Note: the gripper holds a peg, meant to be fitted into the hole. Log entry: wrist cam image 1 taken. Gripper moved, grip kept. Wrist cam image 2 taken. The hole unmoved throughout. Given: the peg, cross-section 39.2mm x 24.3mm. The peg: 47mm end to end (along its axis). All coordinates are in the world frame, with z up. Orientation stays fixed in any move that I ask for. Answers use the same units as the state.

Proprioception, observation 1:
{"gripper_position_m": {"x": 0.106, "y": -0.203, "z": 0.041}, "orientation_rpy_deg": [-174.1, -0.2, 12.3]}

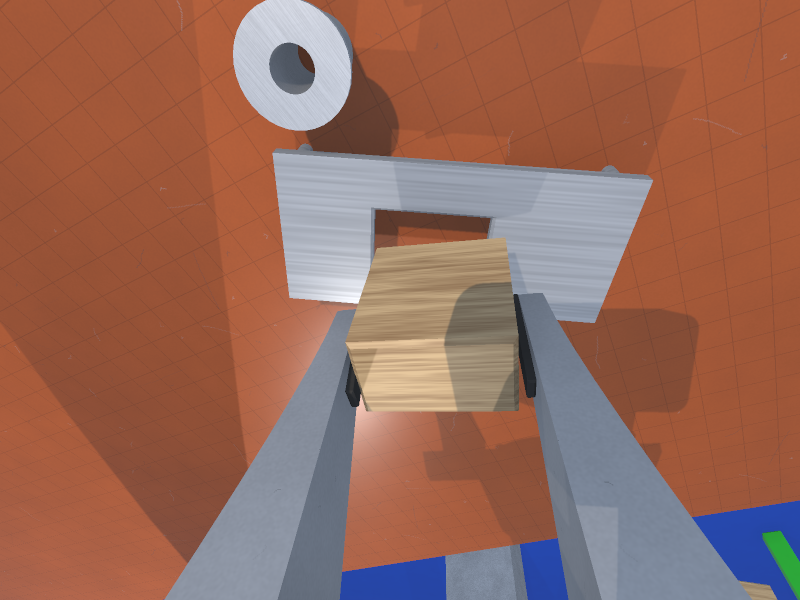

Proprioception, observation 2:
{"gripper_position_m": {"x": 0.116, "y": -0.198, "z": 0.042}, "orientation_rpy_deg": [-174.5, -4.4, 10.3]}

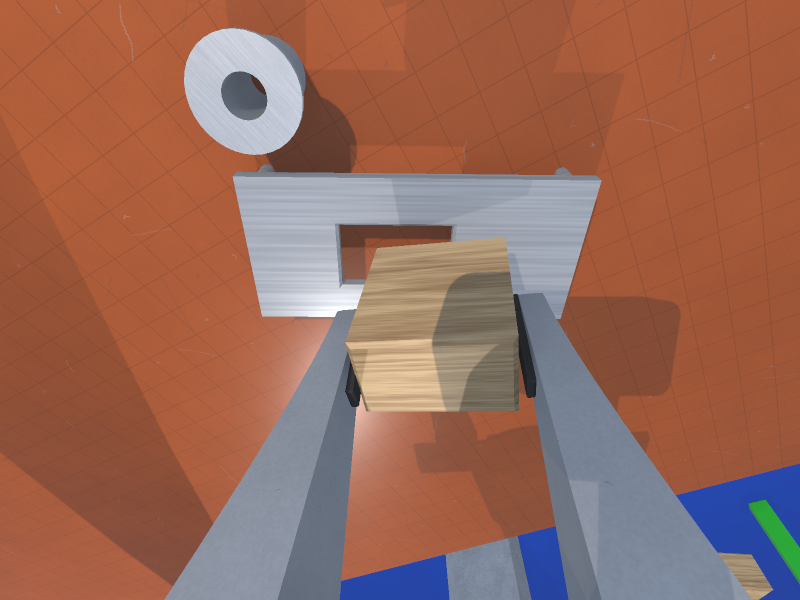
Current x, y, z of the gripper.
{"x": 0.116, "y": -0.198, "z": 0.042}
